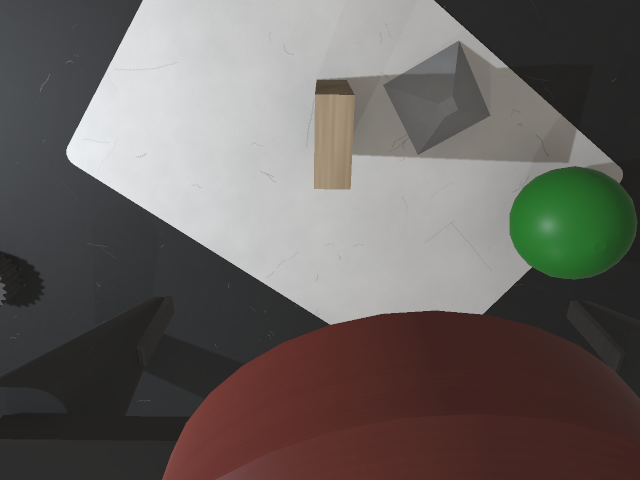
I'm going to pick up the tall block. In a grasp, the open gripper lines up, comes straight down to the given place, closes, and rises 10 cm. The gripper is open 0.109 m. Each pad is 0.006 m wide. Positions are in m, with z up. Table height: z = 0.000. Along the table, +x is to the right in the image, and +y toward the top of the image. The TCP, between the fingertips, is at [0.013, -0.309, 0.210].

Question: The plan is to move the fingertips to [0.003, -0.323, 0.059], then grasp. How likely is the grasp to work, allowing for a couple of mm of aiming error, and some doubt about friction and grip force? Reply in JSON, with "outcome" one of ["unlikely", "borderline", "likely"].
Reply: {"outcome": "borderline"}
